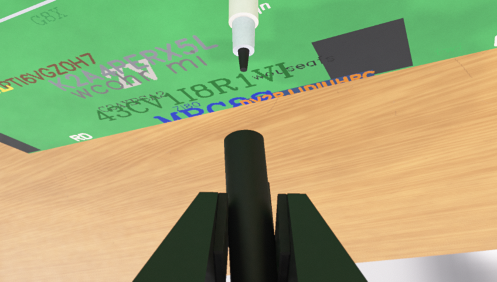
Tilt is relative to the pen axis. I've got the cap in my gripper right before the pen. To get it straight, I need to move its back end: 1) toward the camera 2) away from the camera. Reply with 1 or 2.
2
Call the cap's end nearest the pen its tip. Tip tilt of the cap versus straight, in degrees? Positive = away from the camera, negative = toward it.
+7°
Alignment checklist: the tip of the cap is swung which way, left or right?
left
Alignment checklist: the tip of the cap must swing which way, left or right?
right
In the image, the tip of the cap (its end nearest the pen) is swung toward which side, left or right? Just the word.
left
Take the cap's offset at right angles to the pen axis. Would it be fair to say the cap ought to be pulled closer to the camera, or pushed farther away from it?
pushed
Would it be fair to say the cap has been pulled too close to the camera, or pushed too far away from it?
pulled
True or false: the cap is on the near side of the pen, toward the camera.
True
